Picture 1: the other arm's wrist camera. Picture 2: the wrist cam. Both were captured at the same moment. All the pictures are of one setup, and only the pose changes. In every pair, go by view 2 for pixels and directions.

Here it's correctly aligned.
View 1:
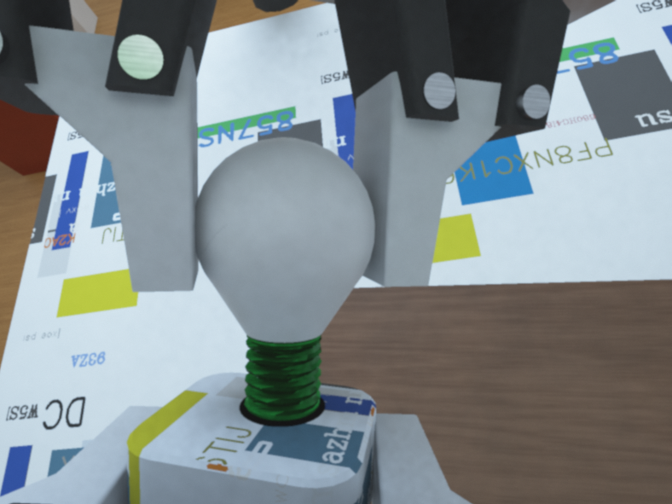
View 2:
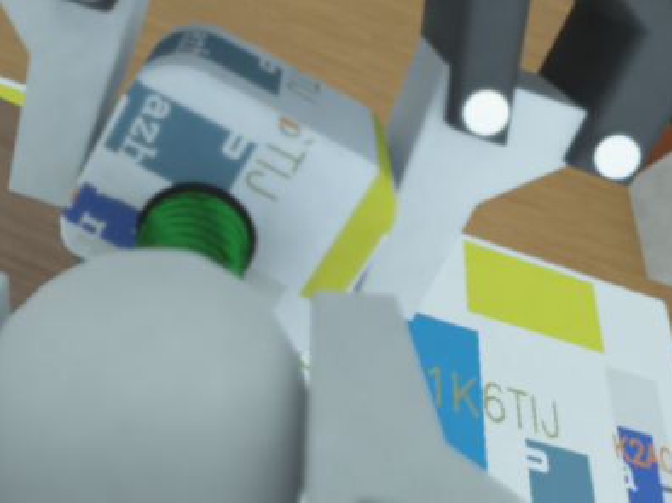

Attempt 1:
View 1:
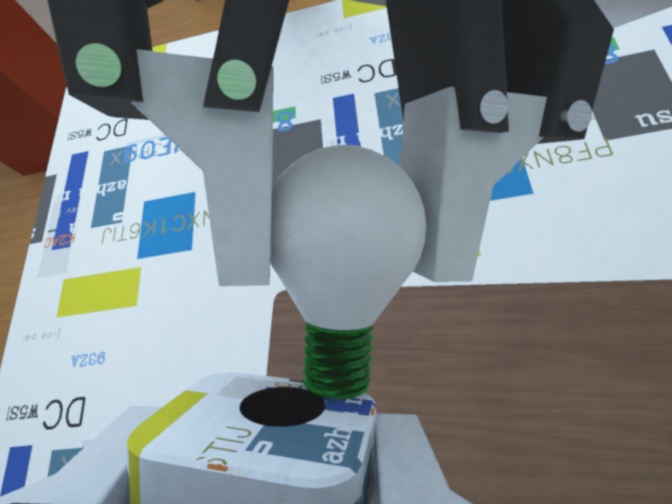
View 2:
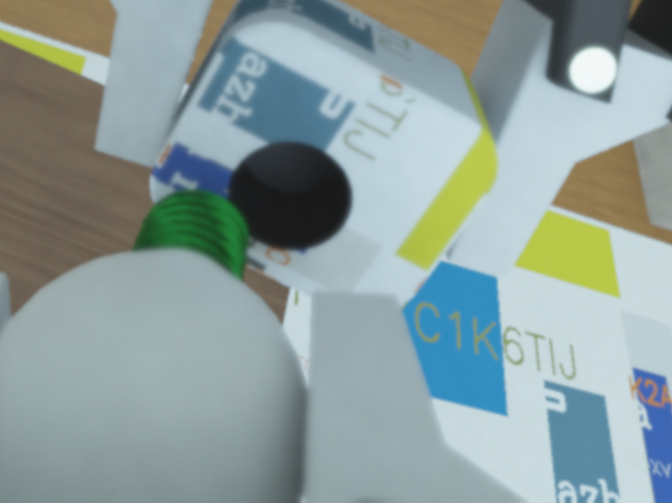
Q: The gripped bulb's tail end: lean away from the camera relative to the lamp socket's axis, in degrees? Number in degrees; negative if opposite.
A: -2

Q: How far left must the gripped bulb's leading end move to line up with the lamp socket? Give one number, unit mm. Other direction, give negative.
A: -9

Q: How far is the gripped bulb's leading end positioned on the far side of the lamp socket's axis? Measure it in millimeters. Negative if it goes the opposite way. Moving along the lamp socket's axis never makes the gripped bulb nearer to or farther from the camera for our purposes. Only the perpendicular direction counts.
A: +6

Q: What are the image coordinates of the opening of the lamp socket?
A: (290, 197)

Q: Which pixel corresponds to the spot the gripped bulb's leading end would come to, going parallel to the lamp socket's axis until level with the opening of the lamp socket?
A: (196, 232)

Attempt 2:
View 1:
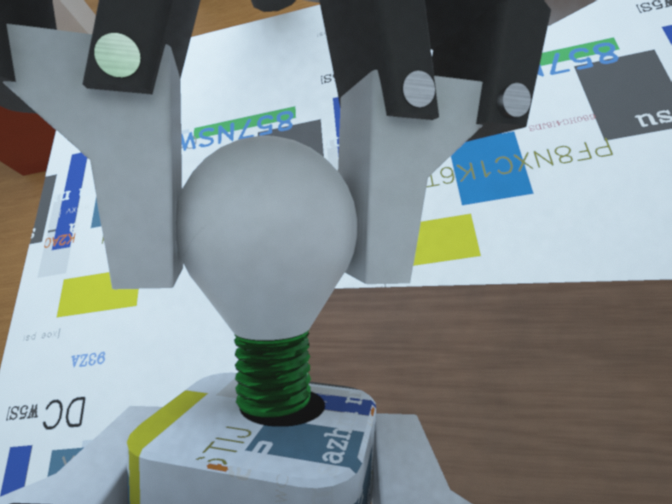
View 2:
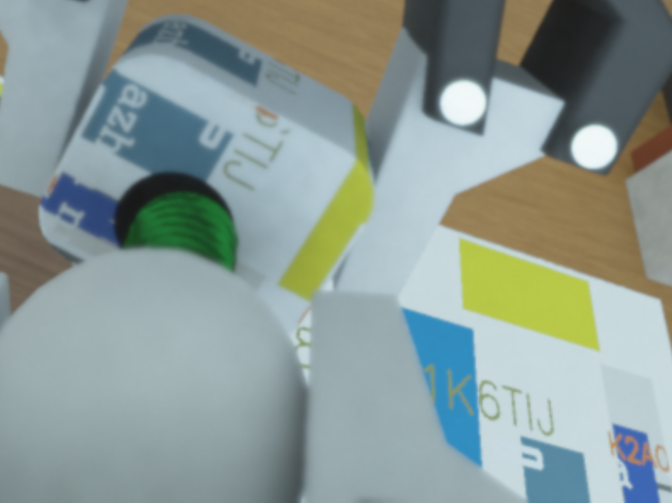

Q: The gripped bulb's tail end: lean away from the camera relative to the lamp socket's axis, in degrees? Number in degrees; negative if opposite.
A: -1

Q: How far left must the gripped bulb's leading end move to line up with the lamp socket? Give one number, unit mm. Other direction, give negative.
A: +2

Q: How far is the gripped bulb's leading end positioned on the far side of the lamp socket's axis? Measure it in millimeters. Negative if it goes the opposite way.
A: +1

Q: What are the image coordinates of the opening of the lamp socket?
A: (173, 227)

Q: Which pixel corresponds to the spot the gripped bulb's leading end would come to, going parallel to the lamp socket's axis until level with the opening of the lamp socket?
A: (185, 236)

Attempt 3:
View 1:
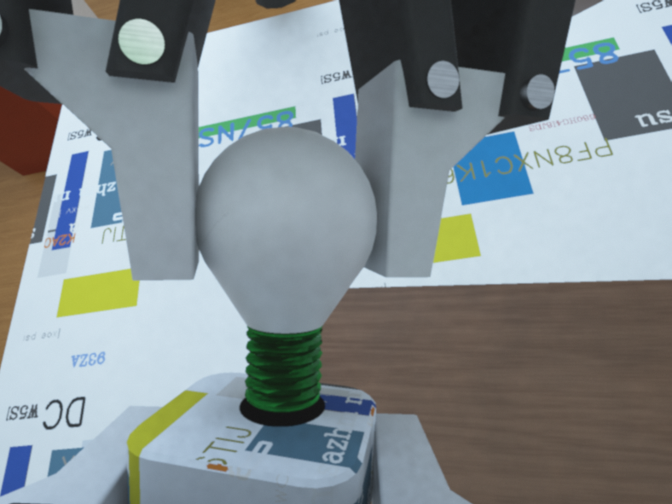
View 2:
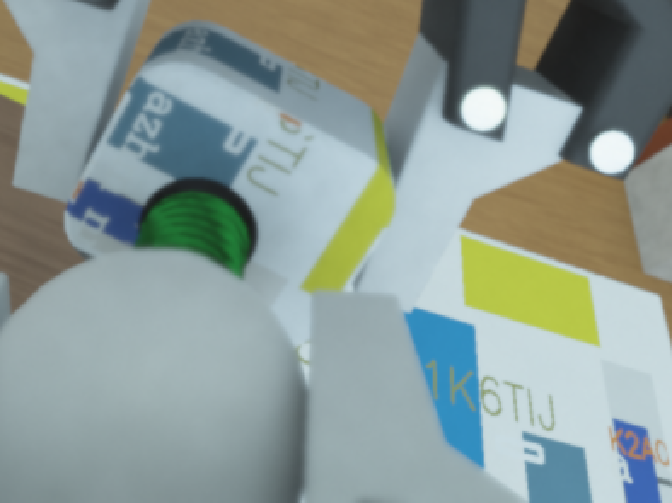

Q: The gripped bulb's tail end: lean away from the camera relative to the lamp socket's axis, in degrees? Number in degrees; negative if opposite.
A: 0

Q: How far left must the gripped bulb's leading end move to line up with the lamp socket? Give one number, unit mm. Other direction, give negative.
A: 0

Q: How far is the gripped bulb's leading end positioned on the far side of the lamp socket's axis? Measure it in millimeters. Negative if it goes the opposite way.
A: 0

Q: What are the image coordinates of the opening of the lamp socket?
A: (197, 232)

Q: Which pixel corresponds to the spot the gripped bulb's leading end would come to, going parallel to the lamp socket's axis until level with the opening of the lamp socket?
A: (197, 230)

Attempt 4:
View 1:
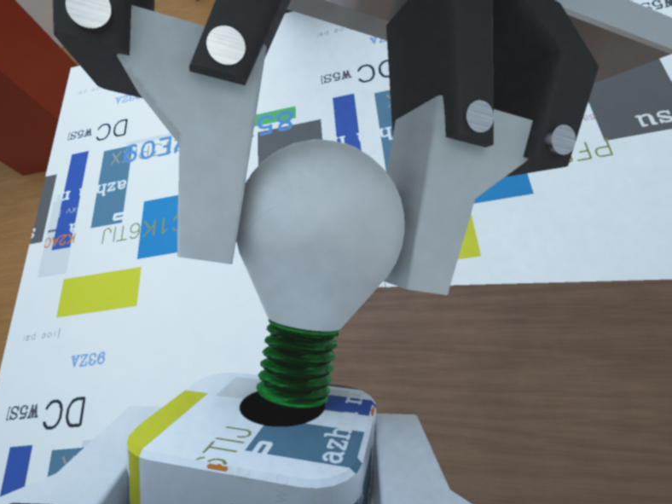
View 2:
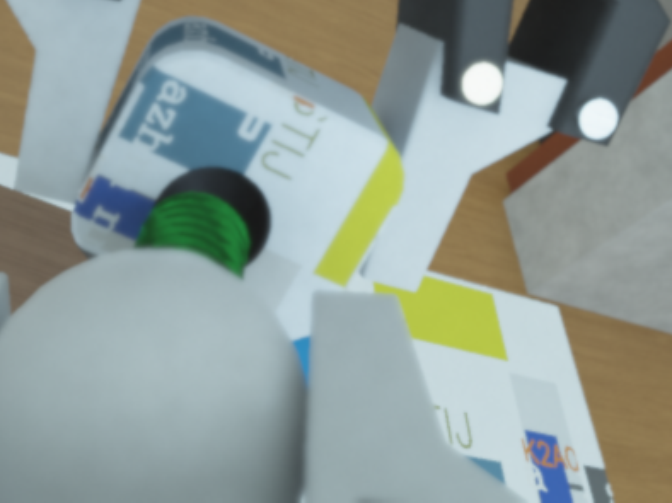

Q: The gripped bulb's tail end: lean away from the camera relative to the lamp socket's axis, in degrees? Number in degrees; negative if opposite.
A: +3

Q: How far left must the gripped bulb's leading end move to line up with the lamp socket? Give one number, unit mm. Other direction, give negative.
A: -2

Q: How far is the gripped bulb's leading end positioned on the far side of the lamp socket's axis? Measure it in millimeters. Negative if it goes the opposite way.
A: +1

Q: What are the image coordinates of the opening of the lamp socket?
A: (211, 223)

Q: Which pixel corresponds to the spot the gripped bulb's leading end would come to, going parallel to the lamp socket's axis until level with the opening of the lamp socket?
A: (195, 233)

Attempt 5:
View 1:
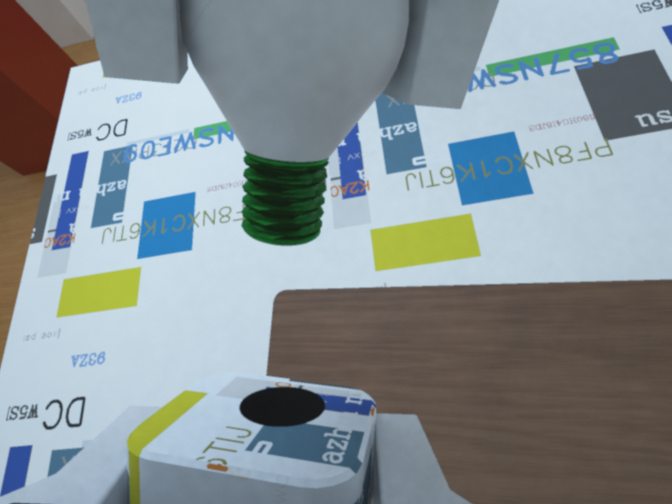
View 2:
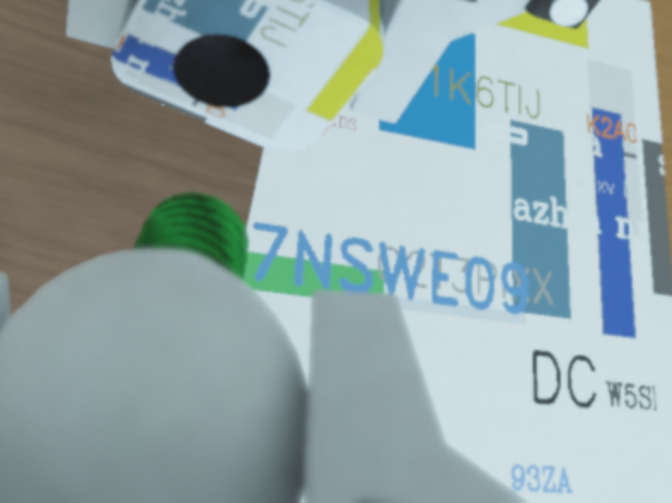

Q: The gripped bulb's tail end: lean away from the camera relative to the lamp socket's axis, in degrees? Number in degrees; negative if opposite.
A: -21

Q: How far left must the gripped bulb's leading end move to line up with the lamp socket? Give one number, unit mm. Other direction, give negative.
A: +1

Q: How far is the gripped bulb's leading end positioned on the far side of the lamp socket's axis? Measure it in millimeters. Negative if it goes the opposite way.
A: 0

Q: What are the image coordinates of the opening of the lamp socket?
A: (221, 72)

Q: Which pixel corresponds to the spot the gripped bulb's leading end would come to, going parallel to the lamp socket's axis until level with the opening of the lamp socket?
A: (226, 70)
